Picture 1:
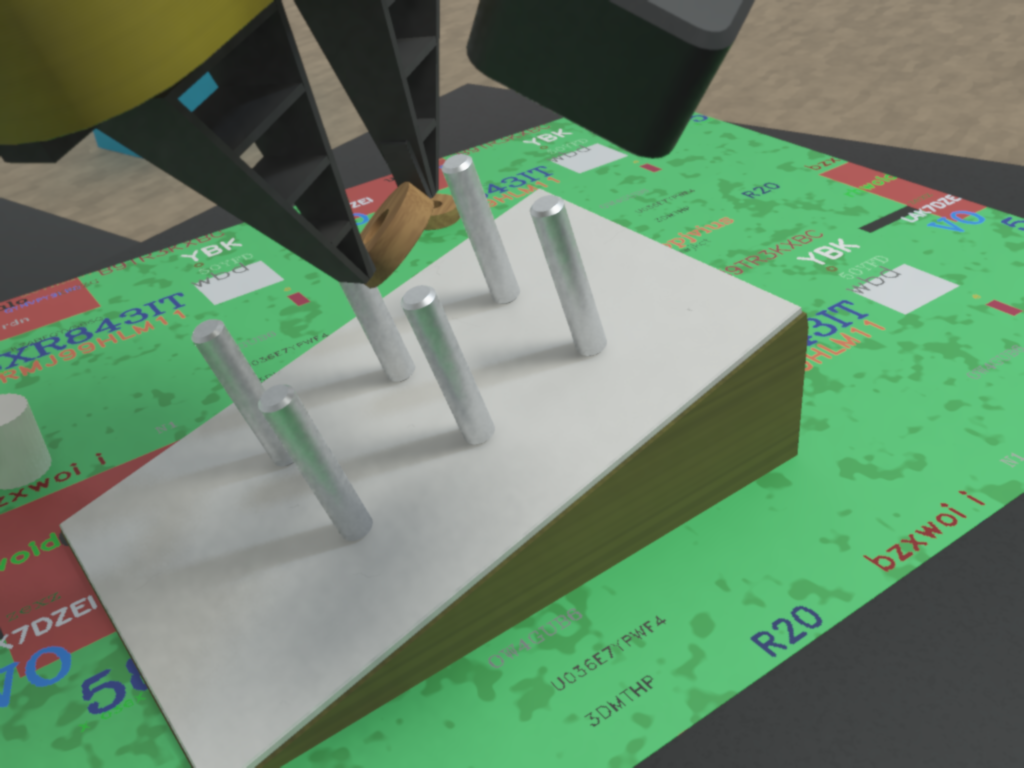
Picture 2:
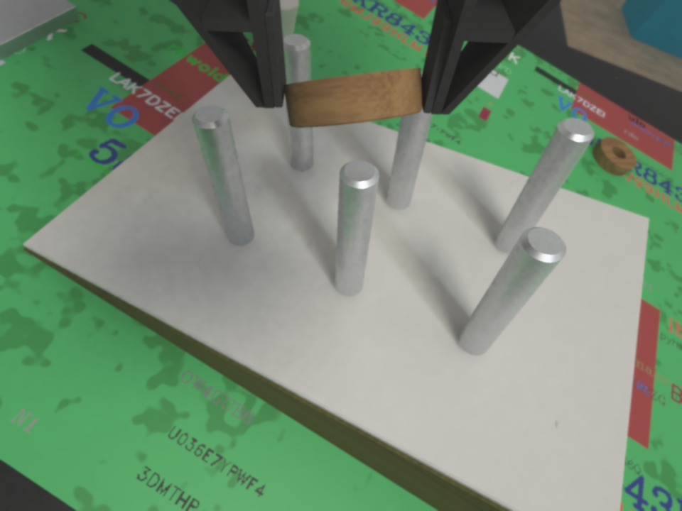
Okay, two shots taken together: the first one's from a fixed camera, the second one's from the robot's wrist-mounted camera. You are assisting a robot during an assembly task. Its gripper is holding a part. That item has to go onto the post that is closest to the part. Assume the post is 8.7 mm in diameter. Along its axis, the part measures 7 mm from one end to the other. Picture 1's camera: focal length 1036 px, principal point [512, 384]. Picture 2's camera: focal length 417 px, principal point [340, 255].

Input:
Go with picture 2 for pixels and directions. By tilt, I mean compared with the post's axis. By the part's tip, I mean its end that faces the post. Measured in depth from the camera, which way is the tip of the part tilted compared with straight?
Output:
Toward the camera
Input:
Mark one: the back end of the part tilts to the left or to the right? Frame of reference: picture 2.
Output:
left
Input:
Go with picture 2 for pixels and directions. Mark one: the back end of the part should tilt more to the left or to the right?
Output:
right
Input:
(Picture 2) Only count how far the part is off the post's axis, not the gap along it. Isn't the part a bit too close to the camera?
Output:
Yes
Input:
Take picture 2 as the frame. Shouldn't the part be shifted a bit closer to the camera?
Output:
No
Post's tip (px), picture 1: [416, 294]
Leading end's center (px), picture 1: [401, 244]
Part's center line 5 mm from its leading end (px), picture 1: [382, 231]
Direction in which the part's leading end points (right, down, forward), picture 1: [0.76, 0.54, 0.36]
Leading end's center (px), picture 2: [355, 118]
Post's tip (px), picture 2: [359, 170]
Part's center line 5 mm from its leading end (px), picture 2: [352, 88]
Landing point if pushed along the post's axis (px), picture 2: [350, 183]
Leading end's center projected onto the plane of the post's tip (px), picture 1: [426, 301]
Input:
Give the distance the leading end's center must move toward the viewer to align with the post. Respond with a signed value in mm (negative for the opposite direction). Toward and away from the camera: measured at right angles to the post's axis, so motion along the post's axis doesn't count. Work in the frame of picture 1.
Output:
-4.2
